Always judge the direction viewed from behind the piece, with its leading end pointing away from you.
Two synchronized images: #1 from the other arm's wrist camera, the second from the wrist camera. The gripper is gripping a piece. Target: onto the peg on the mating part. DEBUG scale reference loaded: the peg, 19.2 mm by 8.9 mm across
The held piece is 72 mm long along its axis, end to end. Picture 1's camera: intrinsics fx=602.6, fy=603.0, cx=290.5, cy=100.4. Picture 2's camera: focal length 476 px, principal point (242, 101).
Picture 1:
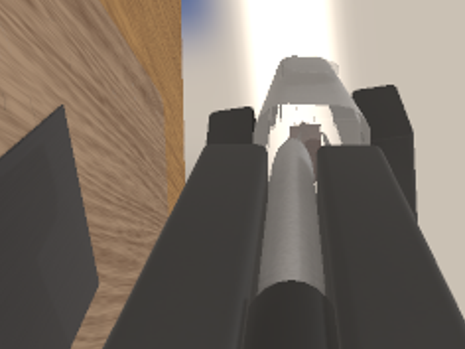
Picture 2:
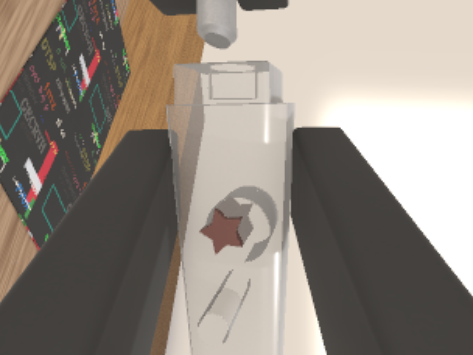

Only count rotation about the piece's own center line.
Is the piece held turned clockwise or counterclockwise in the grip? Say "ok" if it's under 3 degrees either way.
Counterclockwise
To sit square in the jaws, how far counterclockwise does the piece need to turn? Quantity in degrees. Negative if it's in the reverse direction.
-11
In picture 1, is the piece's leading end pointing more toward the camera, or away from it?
Toward
